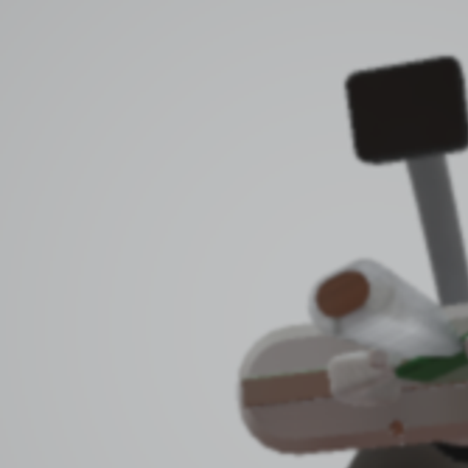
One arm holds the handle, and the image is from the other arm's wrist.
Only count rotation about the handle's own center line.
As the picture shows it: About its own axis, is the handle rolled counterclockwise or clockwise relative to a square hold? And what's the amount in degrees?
Counterclockwise, 18°

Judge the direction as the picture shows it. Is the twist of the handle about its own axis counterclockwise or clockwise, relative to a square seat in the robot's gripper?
Counterclockwise

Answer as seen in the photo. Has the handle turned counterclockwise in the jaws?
Yes

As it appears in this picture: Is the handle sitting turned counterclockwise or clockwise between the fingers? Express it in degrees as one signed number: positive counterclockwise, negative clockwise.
18
